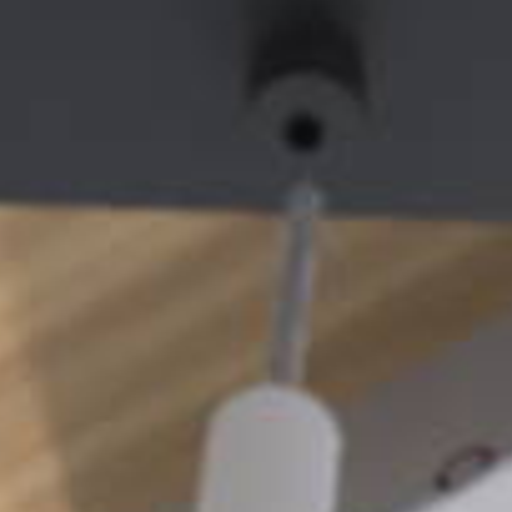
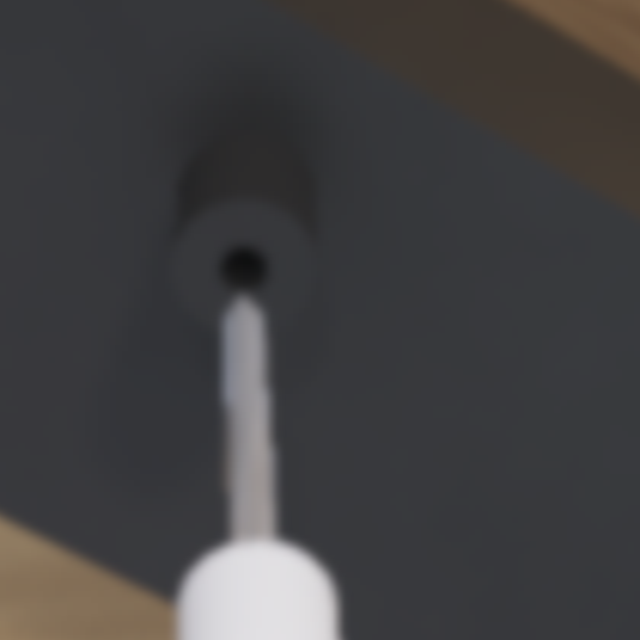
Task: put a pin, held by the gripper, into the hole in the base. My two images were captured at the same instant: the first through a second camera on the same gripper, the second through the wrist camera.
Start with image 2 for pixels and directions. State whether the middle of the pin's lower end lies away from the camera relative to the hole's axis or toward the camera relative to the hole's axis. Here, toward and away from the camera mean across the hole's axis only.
toward

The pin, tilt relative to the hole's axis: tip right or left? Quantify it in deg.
2.4° left

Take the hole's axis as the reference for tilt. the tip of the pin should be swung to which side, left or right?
right
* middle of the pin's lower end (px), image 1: (307, 177)
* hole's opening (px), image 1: (303, 133)
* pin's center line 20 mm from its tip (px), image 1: (287, 328)
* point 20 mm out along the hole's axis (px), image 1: (296, 272)
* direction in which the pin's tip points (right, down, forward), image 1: [0.14, -0.67, 0.73]
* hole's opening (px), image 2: (244, 269)
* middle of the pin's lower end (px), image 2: (242, 297)
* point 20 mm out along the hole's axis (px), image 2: (236, 439)
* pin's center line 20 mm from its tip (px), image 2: (250, 476)
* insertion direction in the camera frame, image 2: [0.06, -0.65, 0.76]
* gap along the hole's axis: 5.3 mm
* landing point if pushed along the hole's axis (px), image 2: (244, 255)
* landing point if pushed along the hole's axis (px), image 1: (309, 142)

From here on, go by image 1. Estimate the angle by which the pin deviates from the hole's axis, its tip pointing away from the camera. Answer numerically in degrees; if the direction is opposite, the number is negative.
-1.0

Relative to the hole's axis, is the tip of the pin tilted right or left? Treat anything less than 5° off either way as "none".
none

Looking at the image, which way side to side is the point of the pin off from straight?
Right
